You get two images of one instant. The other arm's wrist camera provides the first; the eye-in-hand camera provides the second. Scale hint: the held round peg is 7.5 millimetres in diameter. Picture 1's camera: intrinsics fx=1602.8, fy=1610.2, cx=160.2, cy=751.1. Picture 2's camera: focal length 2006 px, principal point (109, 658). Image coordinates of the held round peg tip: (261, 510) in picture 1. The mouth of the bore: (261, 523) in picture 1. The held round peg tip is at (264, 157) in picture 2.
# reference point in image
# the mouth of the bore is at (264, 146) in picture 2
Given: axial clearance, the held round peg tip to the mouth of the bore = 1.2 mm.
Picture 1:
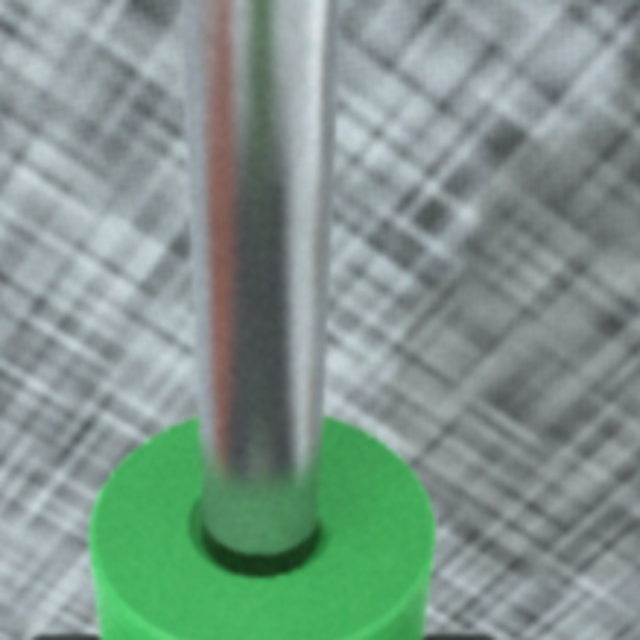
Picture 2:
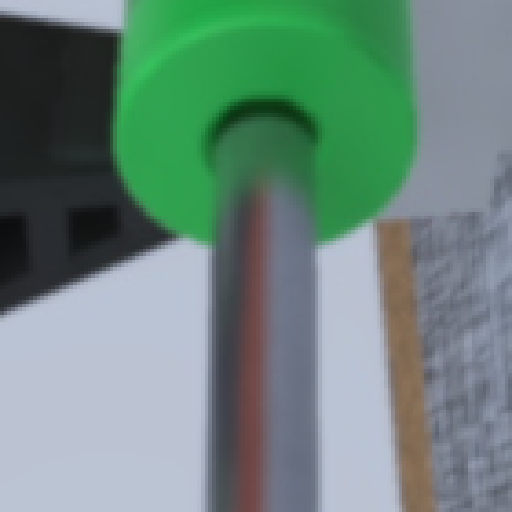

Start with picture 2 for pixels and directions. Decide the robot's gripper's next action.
It's lined up and straight, so push it straight in.
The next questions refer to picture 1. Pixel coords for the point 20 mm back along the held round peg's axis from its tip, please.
(261, 249)
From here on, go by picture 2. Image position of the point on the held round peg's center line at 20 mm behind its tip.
(262, 353)
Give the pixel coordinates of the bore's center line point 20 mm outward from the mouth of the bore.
(263, 340)
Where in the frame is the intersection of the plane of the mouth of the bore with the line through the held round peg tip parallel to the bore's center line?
(264, 146)
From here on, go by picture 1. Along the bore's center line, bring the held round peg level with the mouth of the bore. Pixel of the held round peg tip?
(261, 523)
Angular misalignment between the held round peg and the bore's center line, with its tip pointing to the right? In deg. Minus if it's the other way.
0.0
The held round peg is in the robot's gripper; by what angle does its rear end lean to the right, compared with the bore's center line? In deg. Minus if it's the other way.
0.0
